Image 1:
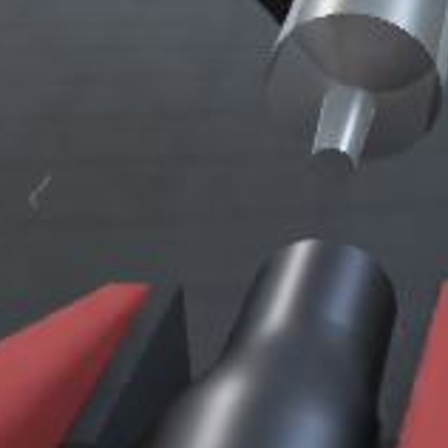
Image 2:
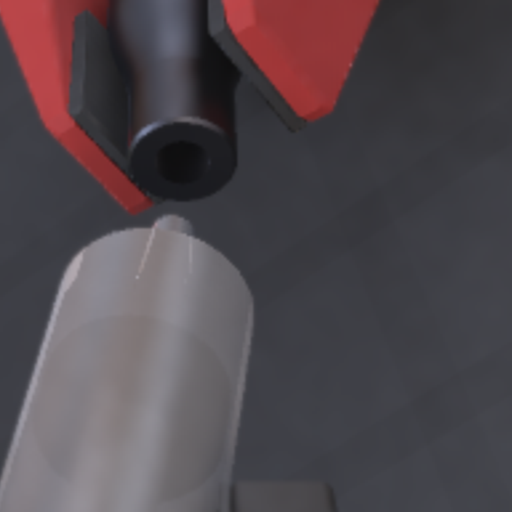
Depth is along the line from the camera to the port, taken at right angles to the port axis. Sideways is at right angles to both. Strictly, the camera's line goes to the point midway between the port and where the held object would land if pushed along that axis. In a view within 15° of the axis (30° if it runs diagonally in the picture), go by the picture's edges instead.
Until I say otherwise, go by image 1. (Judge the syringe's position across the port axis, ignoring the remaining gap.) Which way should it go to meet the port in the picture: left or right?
Right

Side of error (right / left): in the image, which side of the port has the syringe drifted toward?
Left

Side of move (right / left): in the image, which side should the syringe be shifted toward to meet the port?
Right

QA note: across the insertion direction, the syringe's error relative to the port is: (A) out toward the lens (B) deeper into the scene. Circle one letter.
A

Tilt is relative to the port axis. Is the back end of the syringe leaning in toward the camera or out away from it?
toward
